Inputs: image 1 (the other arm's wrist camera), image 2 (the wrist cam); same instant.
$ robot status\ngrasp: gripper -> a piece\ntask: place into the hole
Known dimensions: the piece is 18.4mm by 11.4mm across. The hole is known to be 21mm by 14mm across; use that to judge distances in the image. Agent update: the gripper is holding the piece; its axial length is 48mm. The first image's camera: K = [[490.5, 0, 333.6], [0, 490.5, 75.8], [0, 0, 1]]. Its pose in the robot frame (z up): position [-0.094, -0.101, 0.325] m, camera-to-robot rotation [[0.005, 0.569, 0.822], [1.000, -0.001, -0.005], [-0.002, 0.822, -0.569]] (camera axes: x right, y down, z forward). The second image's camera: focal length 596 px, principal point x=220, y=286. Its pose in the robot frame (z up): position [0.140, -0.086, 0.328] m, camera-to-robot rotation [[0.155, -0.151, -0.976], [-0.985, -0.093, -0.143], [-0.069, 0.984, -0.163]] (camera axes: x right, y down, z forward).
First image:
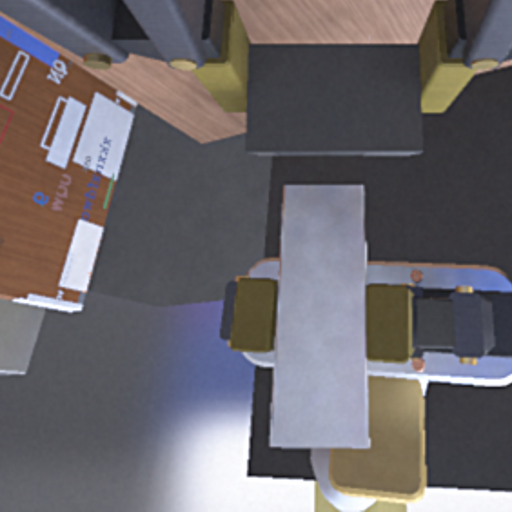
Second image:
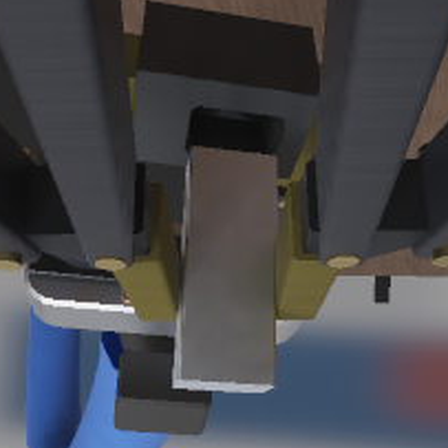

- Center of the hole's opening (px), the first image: x=320, y=154
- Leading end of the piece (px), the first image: x=324, y=191
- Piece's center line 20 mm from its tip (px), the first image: x=322, y=282
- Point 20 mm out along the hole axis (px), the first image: x=320, y=240
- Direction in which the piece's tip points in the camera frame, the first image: [0.01, -0.90, 0.44]
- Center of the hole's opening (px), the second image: x=234, y=136
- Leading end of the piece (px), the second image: x=230, y=164
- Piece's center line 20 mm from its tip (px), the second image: x=227, y=250
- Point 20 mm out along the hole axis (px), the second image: x=235, y=204
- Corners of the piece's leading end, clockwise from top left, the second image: x=191, y=145, x=278, y=156, x=265, y=180, x=185, y=171
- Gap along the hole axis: 9 mm
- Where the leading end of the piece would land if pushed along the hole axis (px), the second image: x=230, y=136
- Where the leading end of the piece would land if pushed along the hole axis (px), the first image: x=324, y=154

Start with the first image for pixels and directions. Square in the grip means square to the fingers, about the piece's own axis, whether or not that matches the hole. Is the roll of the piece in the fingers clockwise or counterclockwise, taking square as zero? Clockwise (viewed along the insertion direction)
Clockwise

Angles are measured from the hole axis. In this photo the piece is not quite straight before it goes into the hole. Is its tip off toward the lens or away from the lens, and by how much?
Away from the lens, 16°

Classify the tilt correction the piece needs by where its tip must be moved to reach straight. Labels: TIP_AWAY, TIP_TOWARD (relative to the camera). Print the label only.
TIP_TOWARD

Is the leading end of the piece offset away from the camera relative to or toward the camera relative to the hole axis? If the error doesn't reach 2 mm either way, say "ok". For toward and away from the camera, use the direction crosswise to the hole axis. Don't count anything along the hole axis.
ok

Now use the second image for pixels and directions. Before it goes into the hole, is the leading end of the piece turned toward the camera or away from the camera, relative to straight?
toward
